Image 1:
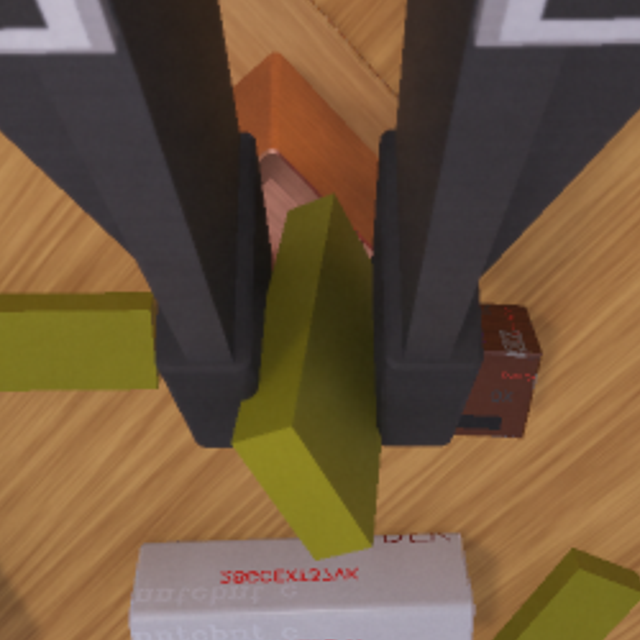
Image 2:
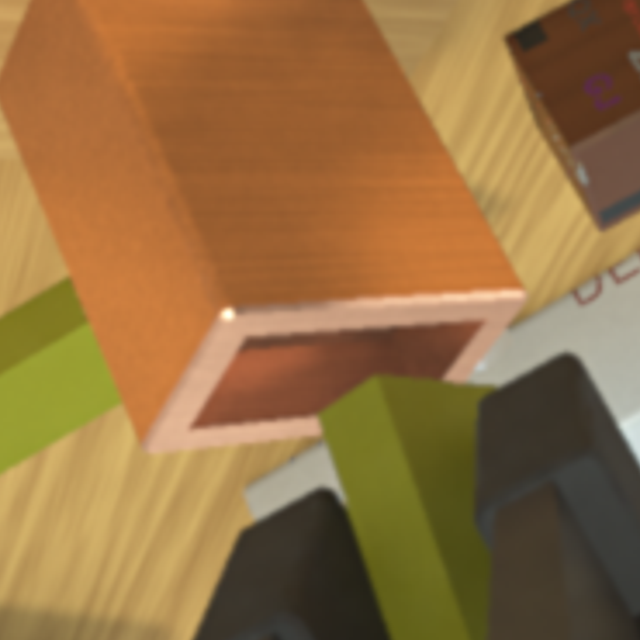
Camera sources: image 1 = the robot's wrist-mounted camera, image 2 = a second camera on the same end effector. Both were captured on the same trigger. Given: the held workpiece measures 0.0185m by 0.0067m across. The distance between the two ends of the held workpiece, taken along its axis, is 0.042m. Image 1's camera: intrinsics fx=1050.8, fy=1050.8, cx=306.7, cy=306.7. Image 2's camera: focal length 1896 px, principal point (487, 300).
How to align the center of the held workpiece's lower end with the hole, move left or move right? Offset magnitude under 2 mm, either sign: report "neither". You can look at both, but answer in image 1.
left
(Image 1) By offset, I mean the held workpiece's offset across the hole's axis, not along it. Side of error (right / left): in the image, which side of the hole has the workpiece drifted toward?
Right
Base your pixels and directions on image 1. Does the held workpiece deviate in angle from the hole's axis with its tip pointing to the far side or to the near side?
near side
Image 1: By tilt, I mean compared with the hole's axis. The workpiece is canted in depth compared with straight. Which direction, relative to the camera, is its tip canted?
Toward the camera
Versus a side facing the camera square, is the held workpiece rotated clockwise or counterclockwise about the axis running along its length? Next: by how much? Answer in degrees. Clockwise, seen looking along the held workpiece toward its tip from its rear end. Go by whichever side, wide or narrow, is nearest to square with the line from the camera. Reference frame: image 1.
counterclockwise, 33°
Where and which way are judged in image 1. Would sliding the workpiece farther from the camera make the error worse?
No
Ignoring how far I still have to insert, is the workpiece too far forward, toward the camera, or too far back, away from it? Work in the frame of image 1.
It's too far forward.
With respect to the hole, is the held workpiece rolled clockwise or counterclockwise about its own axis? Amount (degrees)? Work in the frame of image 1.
clockwise, 15°
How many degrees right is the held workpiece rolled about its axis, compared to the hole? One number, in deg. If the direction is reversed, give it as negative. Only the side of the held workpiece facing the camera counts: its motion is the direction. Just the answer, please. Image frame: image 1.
15
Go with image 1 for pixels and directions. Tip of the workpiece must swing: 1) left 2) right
1
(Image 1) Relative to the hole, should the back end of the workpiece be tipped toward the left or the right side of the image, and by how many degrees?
Toward the right side, 8 degrees
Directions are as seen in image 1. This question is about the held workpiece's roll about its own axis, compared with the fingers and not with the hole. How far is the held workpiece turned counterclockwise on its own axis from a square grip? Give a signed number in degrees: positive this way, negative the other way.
25
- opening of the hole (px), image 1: (296, 263)
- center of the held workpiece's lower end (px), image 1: (342, 256)
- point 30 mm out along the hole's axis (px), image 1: (297, 388)
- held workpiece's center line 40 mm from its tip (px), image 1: (306, 480)
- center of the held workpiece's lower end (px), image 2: (423, 400)
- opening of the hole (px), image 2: (341, 373)
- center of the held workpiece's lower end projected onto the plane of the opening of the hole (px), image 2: (378, 310)
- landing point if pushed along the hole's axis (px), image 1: (339, 224)
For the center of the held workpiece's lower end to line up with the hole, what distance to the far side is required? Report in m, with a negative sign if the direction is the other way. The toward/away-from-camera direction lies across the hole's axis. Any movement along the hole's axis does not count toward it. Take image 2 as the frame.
0.007
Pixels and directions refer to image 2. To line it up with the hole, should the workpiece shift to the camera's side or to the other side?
the other side
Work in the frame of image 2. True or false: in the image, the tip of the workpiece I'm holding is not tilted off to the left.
True
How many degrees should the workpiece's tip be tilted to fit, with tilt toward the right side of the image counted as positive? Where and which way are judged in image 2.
-6°
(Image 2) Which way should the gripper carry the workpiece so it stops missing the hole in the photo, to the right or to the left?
It should carry it to the left.
